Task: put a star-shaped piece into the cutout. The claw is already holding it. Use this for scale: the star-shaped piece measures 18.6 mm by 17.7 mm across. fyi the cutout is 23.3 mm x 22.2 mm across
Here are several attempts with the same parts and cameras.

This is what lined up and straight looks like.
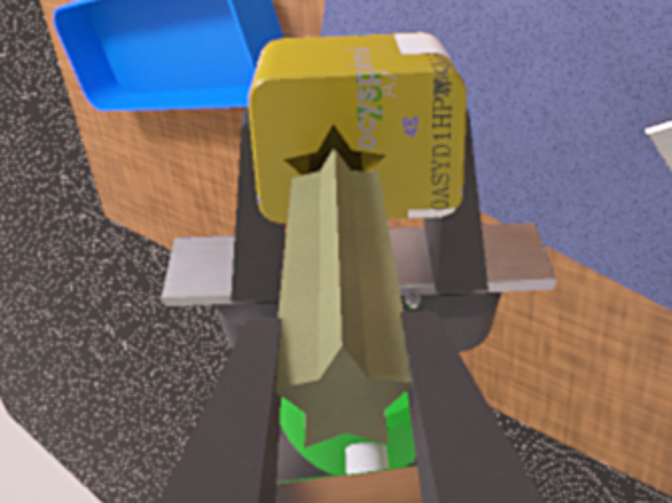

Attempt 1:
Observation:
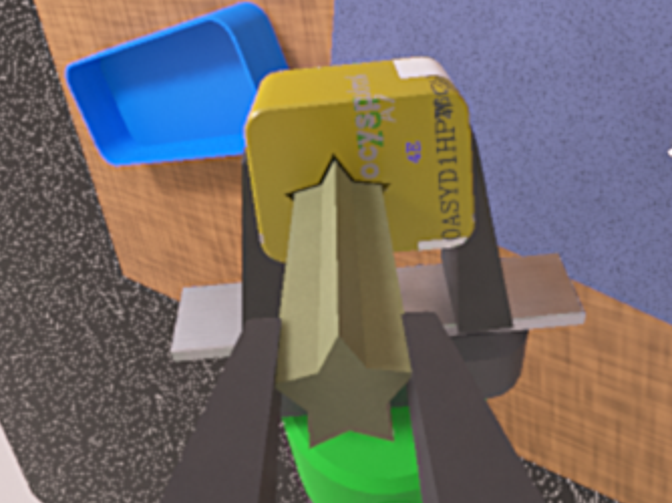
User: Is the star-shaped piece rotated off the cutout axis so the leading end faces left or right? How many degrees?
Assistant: 0°
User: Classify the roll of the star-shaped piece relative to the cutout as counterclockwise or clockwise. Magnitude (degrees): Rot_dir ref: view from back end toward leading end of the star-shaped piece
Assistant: 0°
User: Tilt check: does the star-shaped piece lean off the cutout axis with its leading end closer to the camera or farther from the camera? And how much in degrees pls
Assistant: 0°

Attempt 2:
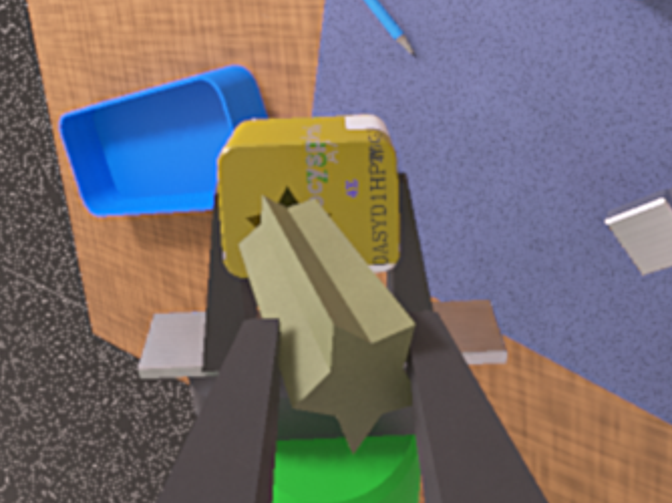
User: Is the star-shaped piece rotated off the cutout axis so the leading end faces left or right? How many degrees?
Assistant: left, 16°
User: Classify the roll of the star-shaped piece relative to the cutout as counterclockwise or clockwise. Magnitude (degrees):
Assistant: counterclockwise, 23°
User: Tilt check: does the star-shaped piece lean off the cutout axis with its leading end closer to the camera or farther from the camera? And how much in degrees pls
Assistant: farther, 5°

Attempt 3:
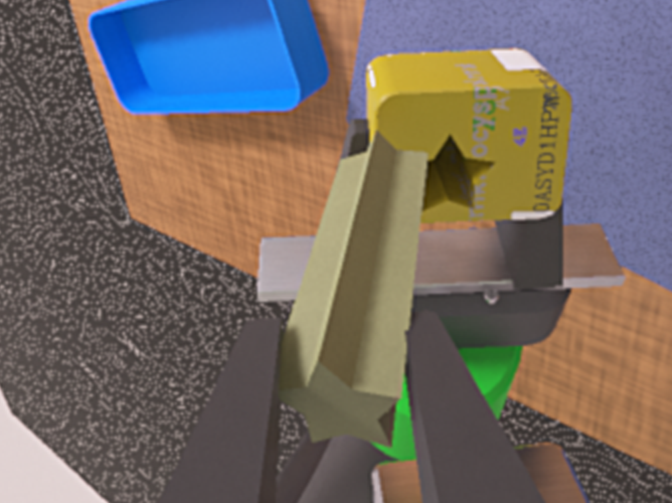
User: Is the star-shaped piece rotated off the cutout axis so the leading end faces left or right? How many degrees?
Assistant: right, 15°
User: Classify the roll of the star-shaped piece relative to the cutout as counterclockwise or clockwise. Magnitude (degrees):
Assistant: counterclockwise, 12°
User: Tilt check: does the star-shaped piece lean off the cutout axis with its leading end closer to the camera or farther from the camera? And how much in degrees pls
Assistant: closer, 4°

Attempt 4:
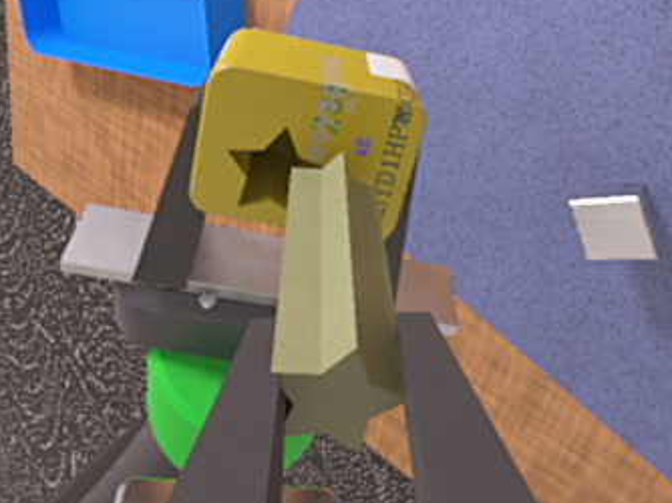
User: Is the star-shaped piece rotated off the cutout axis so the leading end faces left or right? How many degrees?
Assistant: 0°
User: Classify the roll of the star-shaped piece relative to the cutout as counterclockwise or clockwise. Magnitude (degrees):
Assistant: clockwise, 4°
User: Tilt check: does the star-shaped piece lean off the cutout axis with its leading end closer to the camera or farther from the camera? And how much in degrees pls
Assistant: 0°

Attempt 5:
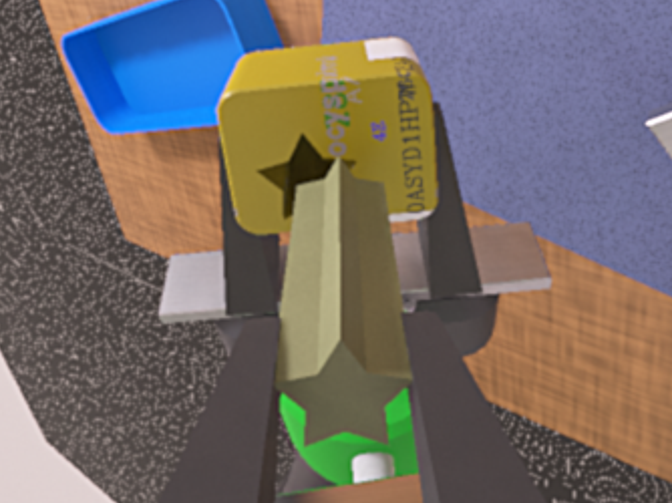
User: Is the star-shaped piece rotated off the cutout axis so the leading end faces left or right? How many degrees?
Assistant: right, 1°
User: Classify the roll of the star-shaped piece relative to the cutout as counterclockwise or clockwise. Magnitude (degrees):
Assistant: clockwise, 3°
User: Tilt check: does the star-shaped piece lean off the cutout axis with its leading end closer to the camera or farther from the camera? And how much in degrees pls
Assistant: farther, 2°

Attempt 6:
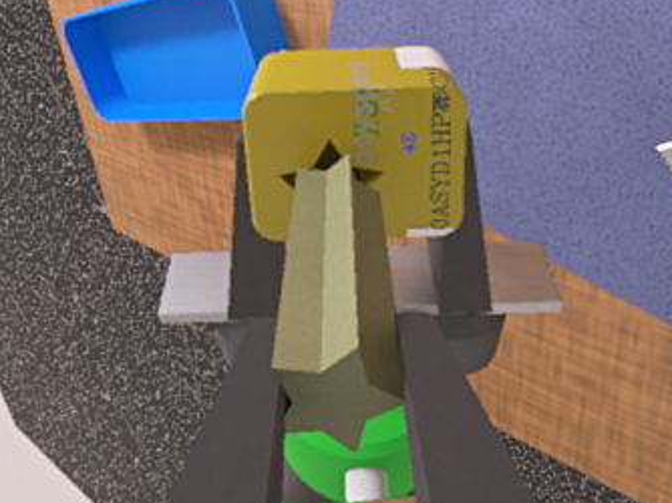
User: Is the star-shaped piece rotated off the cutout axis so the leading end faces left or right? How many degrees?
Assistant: 0°
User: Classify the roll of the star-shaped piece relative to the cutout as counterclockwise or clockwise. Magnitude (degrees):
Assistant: clockwise, 20°
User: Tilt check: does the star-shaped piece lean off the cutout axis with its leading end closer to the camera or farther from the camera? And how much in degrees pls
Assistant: 0°

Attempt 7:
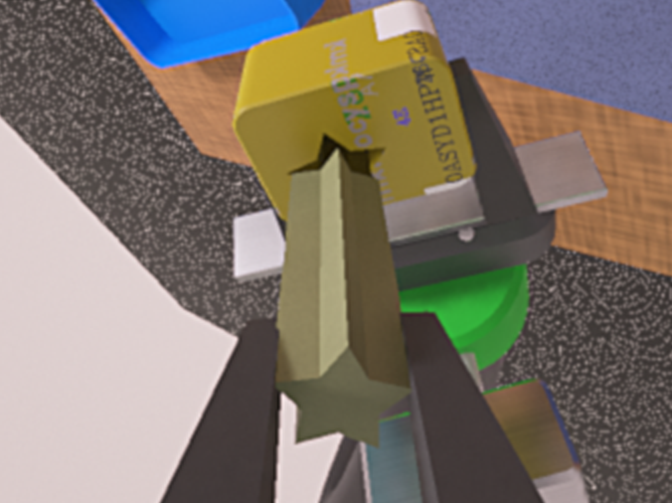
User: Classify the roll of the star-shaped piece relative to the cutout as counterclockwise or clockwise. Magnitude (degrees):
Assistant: clockwise, 23°
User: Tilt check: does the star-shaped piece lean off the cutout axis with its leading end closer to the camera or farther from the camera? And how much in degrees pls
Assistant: farther, 12°
